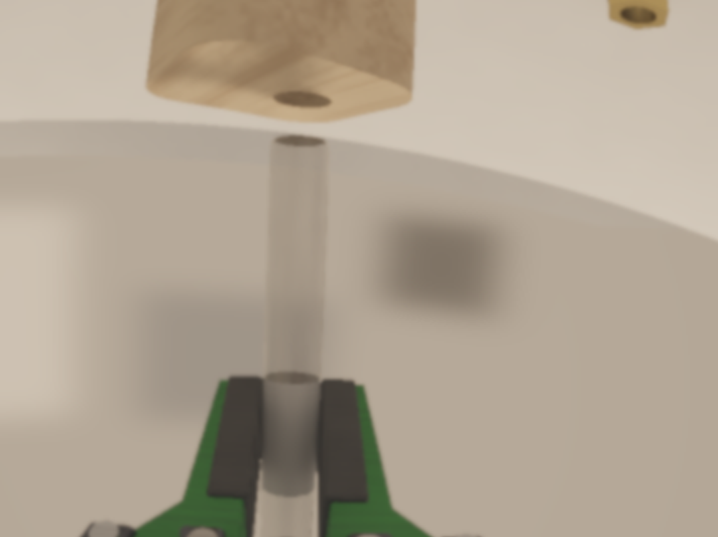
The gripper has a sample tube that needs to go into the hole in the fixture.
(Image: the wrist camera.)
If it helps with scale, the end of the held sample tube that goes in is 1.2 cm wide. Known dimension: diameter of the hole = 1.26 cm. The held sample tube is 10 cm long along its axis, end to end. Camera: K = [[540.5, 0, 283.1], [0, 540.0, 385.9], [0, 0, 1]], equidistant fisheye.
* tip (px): [300, 141]
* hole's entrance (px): [302, 100]
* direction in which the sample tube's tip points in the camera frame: [0.03, -0.97, -0.23]
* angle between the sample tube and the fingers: 67.2°
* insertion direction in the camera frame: [0.08, -0.97, -0.24]
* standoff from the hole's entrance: 0.0099 m
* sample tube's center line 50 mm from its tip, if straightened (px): [281, 379]
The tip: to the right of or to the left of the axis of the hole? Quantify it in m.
right, 0.0002 m
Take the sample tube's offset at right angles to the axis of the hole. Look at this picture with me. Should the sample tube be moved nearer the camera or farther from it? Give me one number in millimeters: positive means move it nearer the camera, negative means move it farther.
-3.2 mm
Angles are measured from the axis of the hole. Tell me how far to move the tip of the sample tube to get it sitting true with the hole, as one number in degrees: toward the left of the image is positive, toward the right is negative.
-2.6°
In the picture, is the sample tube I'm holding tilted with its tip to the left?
Yes
